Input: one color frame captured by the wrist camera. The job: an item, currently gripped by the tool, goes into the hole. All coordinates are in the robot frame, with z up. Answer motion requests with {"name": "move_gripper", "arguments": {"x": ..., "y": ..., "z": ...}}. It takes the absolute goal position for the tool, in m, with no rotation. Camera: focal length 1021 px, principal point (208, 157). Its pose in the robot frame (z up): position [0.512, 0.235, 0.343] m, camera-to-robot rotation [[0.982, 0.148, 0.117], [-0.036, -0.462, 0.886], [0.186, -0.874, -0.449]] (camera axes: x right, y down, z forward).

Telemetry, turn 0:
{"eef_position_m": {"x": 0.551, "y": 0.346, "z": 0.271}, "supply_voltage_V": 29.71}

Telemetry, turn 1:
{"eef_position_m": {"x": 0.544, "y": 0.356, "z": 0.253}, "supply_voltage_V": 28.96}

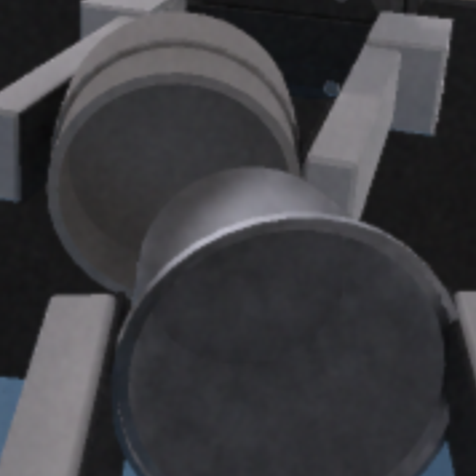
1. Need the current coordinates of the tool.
{"x": 0.544, "y": 0.356, "z": 0.253}
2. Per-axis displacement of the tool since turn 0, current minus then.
{"x": -0.007, "y": 0.010, "z": -0.018}
